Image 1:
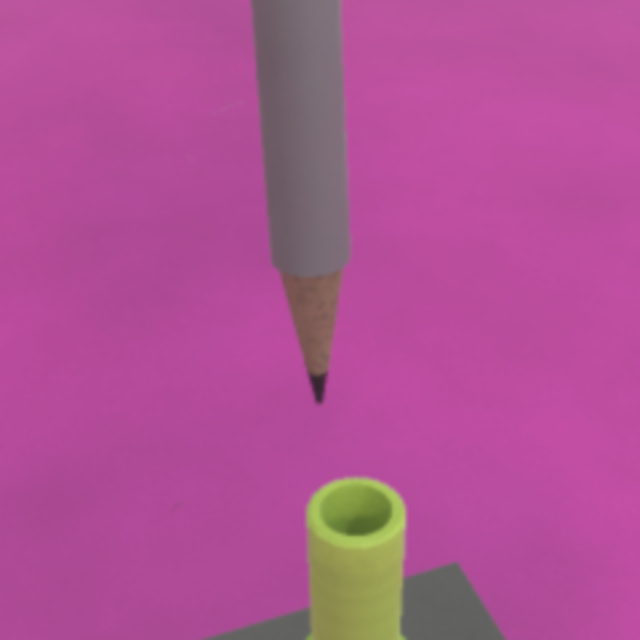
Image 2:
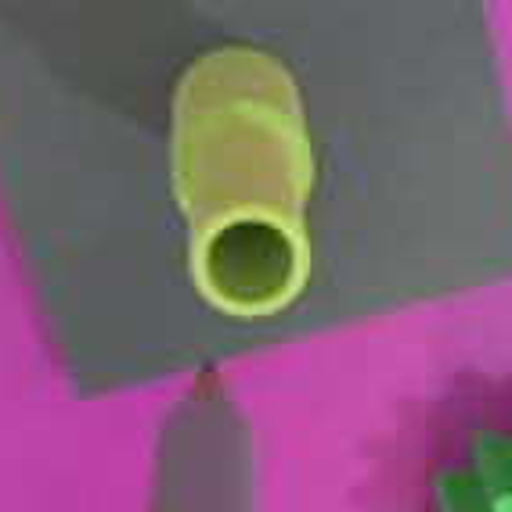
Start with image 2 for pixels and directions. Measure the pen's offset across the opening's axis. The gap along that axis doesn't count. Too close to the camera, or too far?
Too far.

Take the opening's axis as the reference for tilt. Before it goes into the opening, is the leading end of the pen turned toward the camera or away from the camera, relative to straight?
away

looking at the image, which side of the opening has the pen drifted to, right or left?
left

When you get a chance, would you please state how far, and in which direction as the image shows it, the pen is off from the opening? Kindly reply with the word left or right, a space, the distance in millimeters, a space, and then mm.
left 4 mm

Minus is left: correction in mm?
4 mm
